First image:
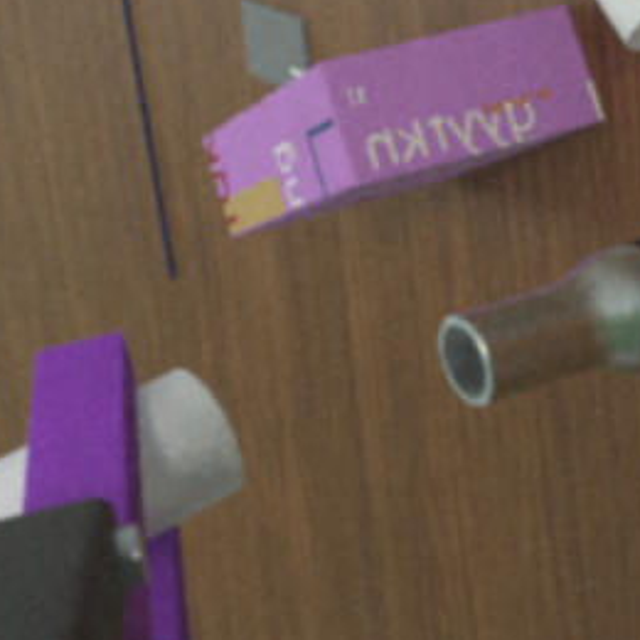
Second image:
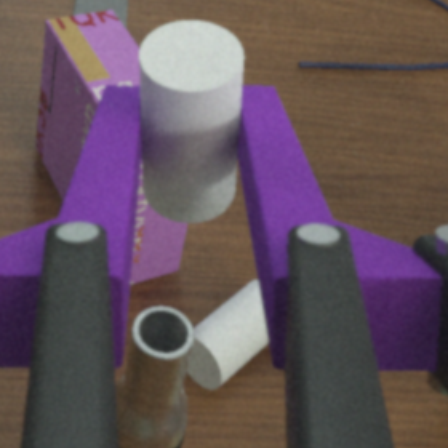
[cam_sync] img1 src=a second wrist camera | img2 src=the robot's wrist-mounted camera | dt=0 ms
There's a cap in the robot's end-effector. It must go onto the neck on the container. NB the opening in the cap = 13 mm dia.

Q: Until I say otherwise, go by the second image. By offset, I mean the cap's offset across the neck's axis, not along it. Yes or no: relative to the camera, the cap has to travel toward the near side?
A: Yes
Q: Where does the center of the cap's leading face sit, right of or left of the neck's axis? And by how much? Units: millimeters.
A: Left, 0.6 mm
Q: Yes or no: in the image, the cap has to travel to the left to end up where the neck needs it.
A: No
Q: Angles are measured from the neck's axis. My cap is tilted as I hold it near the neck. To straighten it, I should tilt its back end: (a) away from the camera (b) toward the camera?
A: a
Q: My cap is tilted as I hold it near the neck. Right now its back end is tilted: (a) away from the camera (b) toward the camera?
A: b
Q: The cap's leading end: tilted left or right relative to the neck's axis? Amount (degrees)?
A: Right, 7°
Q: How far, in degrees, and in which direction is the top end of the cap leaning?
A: 7° to the left
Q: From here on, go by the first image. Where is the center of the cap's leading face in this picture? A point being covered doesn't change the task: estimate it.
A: (207,428)
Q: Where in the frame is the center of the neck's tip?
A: (464,361)
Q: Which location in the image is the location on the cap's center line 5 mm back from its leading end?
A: (173,447)
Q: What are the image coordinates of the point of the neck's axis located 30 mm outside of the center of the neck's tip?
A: (252,429)
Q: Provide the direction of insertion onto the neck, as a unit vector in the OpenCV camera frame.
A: [0.92, -0.22, 0.31]
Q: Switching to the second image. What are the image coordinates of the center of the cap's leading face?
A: (188,186)
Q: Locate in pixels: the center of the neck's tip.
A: (163,331)
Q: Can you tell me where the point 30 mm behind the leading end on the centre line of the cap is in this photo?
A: (191,60)
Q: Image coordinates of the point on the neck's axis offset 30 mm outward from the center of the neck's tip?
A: (186,219)
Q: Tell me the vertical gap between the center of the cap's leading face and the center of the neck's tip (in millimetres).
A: 34.4 mm
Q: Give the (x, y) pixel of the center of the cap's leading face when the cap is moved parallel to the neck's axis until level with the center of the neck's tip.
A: (163,316)
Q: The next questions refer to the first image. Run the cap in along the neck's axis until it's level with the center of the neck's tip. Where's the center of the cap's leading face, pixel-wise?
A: (449,352)
